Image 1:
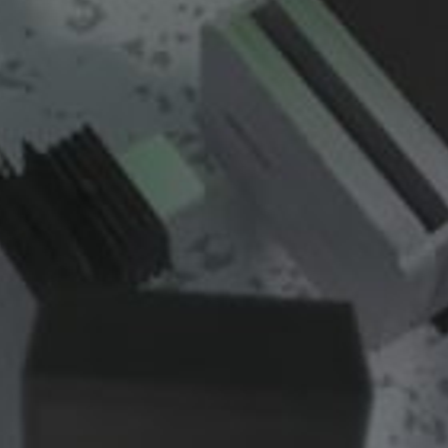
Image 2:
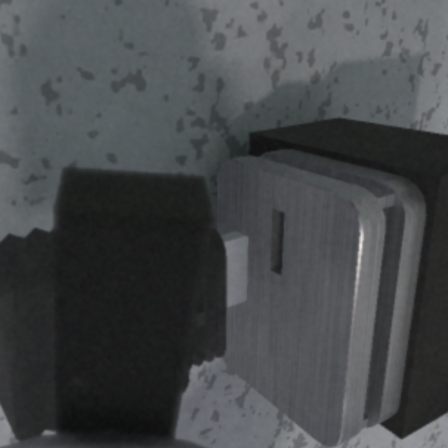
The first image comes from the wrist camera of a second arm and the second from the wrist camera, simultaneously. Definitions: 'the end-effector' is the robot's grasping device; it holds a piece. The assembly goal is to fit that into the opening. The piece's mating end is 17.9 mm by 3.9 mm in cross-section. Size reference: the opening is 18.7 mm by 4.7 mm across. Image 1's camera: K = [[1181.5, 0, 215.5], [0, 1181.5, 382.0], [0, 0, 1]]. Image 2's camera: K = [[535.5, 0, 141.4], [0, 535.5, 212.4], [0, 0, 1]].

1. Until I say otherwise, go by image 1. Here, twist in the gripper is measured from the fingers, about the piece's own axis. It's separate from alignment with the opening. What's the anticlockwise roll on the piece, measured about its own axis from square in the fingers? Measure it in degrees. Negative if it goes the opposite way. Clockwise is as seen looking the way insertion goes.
+15

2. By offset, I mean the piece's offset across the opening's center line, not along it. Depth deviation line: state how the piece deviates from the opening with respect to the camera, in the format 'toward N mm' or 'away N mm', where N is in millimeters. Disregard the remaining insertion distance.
toward 6 mm

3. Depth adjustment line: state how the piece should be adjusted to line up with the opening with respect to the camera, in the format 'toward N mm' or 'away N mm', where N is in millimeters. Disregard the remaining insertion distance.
away 6 mm

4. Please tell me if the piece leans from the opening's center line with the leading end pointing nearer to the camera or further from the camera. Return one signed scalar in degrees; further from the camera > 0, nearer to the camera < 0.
0

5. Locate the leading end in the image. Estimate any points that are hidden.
(183, 164)

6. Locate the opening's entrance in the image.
(246, 140)

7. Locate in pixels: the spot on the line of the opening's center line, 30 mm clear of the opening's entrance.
(138, 207)

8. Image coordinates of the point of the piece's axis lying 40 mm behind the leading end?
(31, 259)

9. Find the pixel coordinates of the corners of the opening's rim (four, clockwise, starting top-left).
(223, 105), (271, 165), (270, 175), (223, 116)

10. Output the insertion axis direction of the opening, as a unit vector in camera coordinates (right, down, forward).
[0.82, -0.54, 0.19]

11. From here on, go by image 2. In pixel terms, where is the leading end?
(242, 265)

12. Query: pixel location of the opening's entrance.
(277, 242)

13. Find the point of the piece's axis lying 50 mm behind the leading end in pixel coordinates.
(55, 324)

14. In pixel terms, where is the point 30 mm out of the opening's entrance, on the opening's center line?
(186, 268)

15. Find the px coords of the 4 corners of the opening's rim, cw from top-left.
(272, 208), (284, 212), (281, 275), (270, 269)

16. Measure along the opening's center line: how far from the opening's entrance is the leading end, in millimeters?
17 mm

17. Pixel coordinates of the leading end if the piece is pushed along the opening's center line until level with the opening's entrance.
(294, 250)

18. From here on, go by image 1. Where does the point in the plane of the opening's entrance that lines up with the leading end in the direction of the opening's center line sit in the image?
(247, 125)
